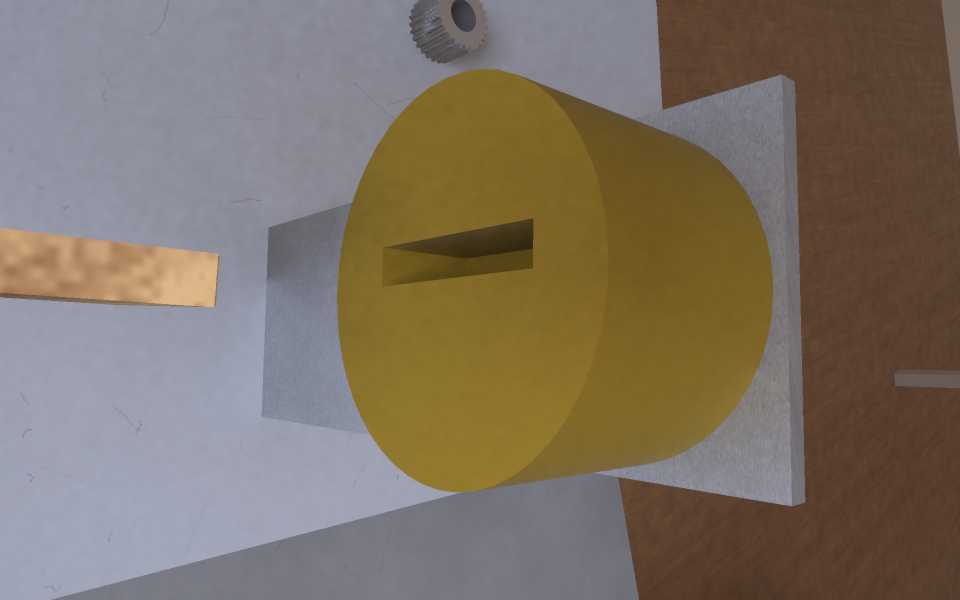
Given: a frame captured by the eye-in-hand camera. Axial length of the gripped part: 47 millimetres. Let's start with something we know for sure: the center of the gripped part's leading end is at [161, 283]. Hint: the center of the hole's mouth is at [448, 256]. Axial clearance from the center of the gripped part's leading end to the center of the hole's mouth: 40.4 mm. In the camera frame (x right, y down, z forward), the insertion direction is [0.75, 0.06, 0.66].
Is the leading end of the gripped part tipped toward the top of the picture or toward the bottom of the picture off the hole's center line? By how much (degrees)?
1 deg down

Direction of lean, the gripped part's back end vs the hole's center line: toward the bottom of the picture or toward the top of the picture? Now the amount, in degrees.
1 deg up

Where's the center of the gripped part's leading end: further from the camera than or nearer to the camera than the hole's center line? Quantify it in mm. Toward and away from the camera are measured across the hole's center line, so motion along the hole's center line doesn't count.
1 mm further

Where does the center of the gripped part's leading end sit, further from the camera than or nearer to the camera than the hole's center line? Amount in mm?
1 mm further

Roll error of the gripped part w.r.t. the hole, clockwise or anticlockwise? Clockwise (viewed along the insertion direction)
clockwise

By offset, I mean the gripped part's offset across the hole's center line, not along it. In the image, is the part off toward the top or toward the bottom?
Bottom

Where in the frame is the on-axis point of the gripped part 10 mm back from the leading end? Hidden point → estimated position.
[60, 275]

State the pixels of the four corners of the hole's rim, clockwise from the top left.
[382, 247], [533, 218], [533, 268], [381, 286]

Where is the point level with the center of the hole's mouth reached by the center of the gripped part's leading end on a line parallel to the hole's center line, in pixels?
[441, 304]
